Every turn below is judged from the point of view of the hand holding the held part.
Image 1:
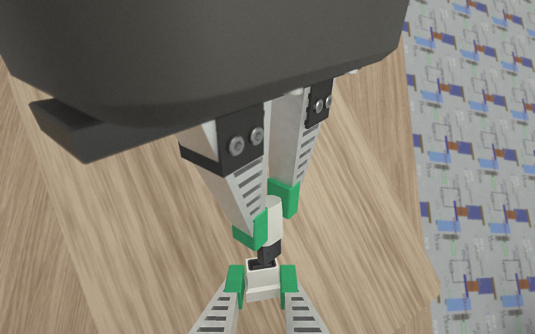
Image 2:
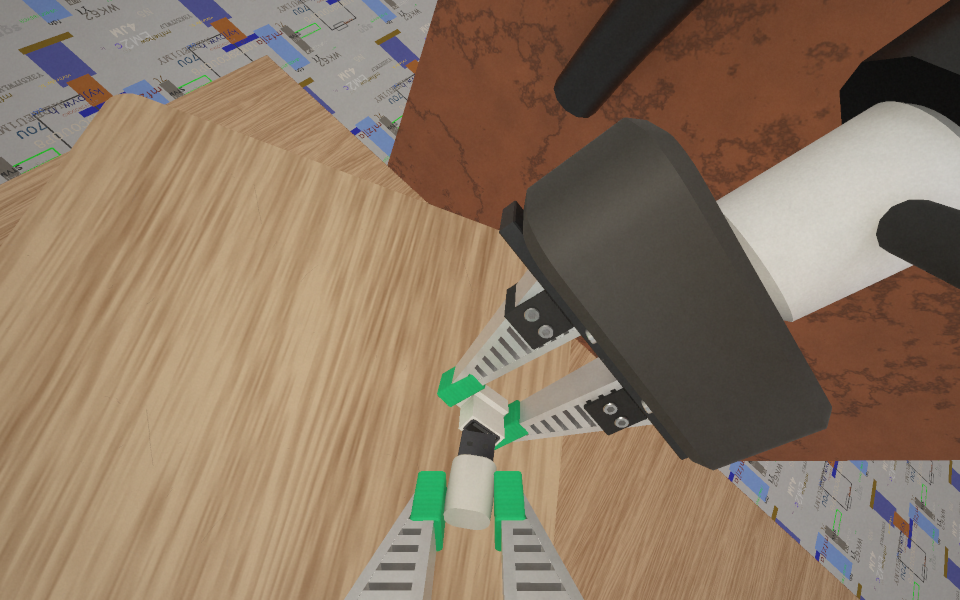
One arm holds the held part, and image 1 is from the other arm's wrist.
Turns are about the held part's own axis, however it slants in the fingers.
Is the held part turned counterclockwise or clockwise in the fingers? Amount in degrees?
7.1 degrees clockwise
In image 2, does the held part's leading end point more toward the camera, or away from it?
away
